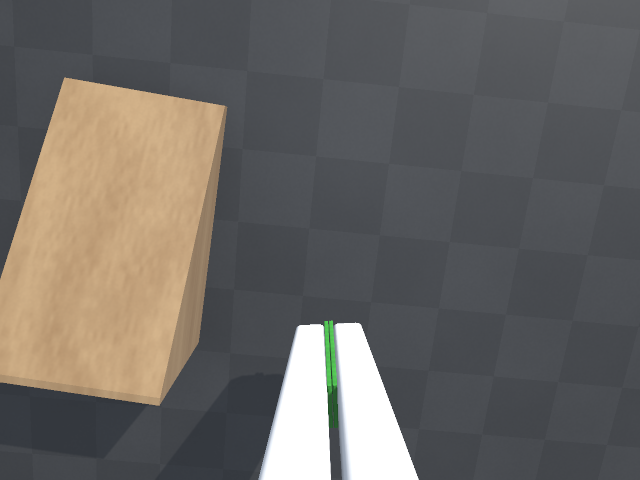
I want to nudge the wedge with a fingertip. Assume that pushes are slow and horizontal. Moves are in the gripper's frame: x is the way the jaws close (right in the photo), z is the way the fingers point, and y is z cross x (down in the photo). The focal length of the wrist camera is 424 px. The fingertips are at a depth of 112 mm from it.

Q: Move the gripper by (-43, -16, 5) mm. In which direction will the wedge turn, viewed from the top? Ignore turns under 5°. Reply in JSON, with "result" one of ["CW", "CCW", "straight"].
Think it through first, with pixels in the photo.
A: The push goes from (329, 341) to (159, 287).
In the photo, it goes mostly left.
The center of mass is at (118, 261). Projected to the push's height, it's at (102, 270).
The push's line passes through the center of mass.
Pushing left, through the center of mass, slides it with almost no turn.
Answer: {"result": "straight"}
